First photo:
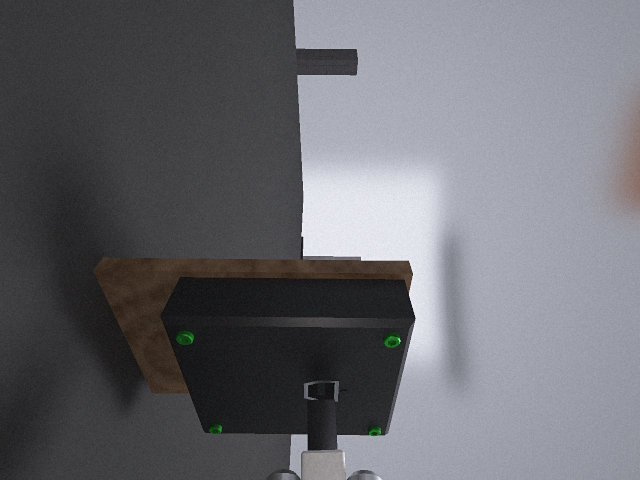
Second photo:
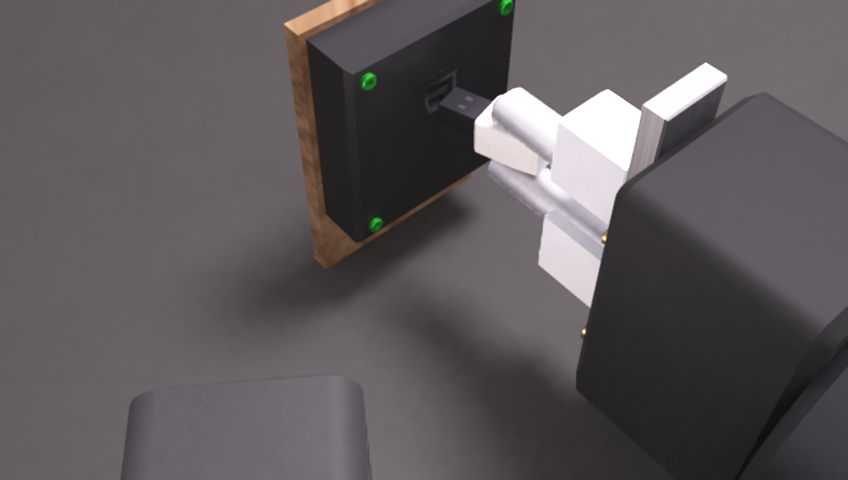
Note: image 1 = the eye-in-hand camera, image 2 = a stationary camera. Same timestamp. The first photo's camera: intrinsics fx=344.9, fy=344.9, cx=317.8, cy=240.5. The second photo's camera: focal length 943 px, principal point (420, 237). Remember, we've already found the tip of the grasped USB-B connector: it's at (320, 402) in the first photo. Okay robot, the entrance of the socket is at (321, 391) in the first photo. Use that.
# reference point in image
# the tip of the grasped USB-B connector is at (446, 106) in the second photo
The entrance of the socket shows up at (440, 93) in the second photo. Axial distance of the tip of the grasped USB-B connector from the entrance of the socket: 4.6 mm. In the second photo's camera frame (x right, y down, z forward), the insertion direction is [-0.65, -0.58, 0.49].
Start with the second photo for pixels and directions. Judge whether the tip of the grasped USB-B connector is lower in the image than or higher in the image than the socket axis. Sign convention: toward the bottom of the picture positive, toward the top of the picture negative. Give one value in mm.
1.5

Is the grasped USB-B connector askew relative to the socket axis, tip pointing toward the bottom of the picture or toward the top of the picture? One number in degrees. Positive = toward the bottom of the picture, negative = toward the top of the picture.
13

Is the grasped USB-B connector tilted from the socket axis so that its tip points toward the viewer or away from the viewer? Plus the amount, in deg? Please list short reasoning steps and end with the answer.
If it were straight, the grasped USB-B connector would be seen about 57° from end-on
It's seen about 65° from end-on
Its back end leans 65 - 57 = 8° away from the viewer, so its tip points toward the viewer
=> 8° toward

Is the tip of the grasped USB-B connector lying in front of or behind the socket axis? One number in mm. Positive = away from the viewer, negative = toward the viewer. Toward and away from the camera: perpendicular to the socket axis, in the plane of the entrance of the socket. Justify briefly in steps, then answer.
The second photo: tip at (446, 106), socket at (440, 93)
The first photo: tip at (320, 402), socket at (321, 391)
Let g be the gap along the axis, d the offset away from the second photo's camera, and s the offset downward in the second photo
s ≈ 1.5 mm
In the second photo it looks 3.2 mm out along the axis: 0.83 g + 0.56 d = 3.2
In the first photo it looks -0.1 mm across the axis (right is positive): -0.8 d - 0.6 s = -0.1
Solving: g = 4.5 mm, d = -1.0 mm
=> -1.0

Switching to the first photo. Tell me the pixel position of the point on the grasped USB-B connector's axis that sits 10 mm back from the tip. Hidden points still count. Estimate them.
(322, 445)

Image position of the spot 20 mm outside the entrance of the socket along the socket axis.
(320, 469)

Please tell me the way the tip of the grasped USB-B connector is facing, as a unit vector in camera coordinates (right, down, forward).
[-0.03, -0.77, 0.64]

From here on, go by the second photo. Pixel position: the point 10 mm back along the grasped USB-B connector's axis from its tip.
(480, 119)

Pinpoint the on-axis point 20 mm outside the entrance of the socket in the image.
(493, 134)

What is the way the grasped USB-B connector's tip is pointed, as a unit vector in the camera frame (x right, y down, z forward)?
[-0.82, -0.40, 0.40]

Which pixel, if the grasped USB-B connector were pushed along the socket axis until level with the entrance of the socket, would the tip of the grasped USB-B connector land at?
(434, 96)

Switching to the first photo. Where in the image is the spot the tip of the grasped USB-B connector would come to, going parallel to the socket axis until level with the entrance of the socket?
(321, 387)
